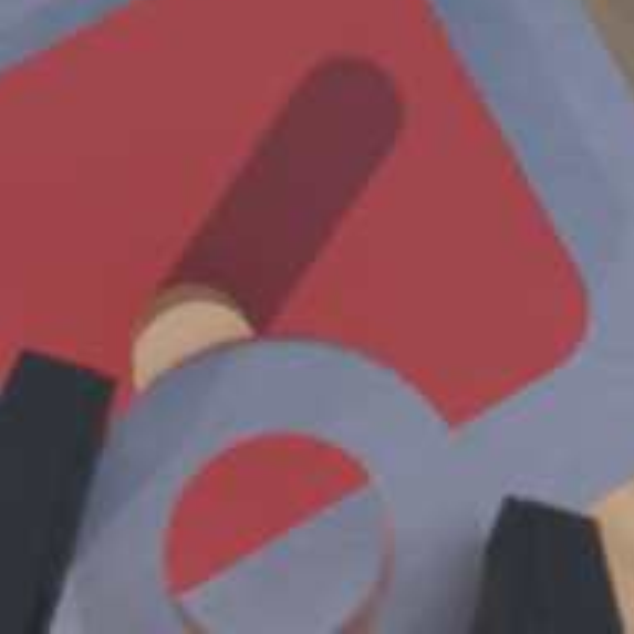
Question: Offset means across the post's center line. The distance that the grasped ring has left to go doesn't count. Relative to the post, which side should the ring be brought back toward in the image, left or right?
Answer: Left

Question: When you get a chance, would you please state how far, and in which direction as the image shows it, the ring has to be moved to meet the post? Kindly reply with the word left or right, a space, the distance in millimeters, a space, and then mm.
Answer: left 3 mm

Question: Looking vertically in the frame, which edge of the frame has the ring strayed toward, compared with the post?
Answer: The bottom edge

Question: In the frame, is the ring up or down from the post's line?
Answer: It's down from the line in the frame.

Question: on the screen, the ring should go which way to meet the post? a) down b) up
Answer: b
